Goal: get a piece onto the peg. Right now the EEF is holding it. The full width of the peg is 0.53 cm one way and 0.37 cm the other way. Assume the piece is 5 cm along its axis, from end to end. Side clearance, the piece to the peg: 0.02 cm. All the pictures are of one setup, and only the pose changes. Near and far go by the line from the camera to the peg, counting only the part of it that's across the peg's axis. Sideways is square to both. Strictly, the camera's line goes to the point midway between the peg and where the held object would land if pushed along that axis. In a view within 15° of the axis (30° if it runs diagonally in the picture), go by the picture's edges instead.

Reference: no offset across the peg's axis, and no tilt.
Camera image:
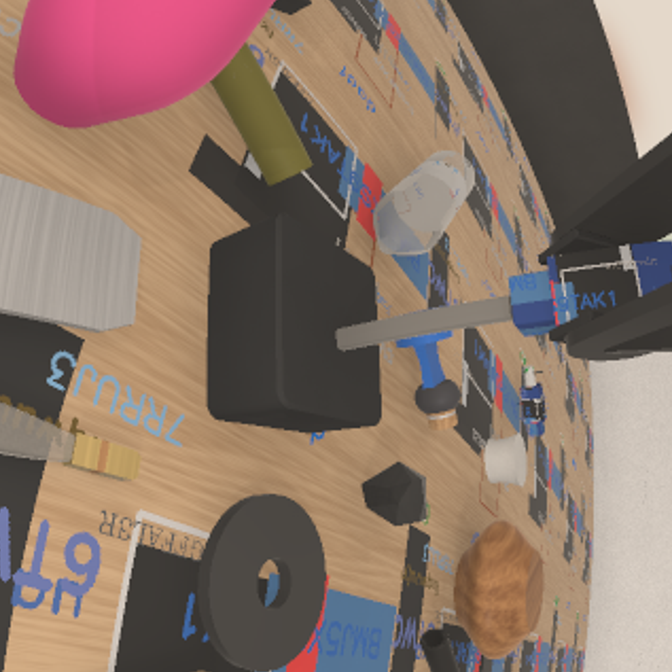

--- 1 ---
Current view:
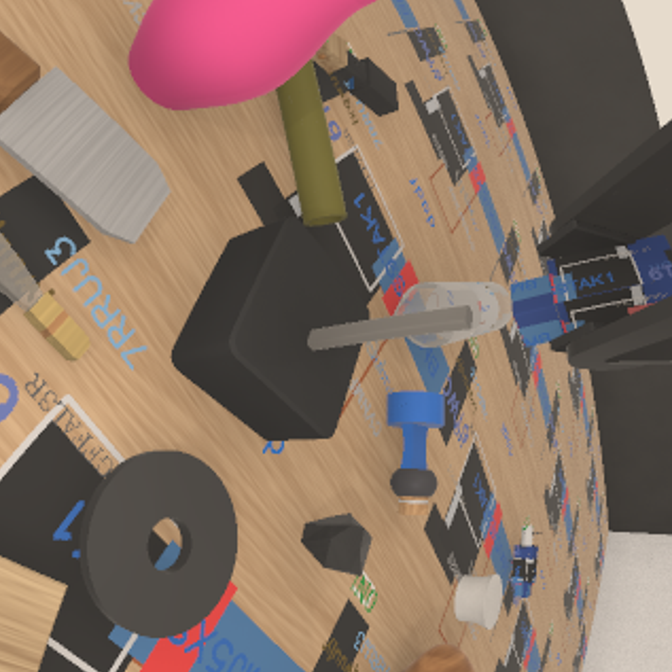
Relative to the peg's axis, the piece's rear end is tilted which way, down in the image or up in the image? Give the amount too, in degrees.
Up, 8°

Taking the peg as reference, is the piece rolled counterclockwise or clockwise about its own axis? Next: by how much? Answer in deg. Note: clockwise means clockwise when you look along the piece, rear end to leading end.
Clockwise, 6°

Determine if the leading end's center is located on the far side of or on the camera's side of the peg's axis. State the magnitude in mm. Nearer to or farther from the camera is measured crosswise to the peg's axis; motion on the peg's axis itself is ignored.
Camera's side, 1.0 mm

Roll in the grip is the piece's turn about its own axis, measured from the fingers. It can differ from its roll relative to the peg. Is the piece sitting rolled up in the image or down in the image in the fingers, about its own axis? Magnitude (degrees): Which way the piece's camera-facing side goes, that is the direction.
Up, 31°
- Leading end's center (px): (517, 315)

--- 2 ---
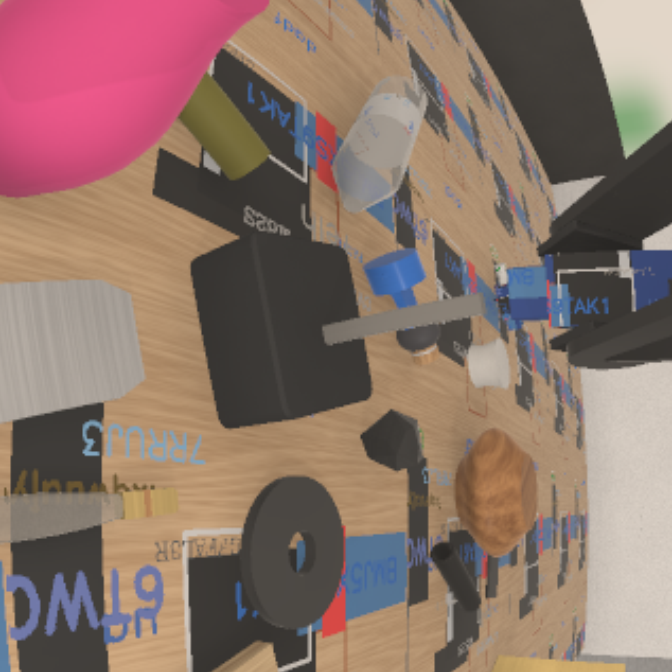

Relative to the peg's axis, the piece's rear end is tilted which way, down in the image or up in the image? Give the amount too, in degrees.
Down, 6°

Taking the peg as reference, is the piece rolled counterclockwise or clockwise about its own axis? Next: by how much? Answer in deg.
Clockwise, 1°

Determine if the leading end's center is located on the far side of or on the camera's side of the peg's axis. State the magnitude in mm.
Camera's side, 5.6 mm

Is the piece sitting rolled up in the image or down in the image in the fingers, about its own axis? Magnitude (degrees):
Down, 14°
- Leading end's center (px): (515, 295)

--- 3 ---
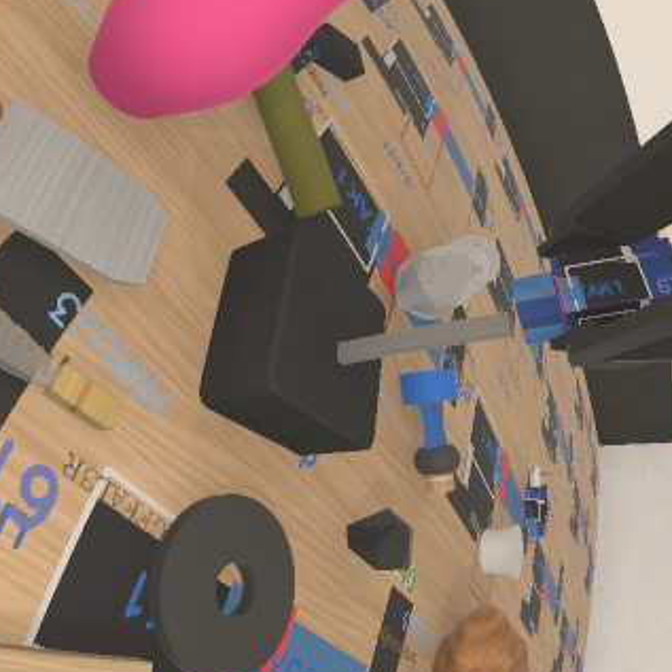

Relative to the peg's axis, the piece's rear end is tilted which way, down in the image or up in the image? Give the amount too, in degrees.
Up, 3°

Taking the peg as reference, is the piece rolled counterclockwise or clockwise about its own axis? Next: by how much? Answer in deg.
Clockwise, 3°

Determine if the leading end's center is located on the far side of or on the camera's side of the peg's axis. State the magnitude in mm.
Camera's side, 3.5 mm

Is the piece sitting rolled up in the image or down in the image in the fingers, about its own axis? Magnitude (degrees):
Up, 18°
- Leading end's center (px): (518, 312)
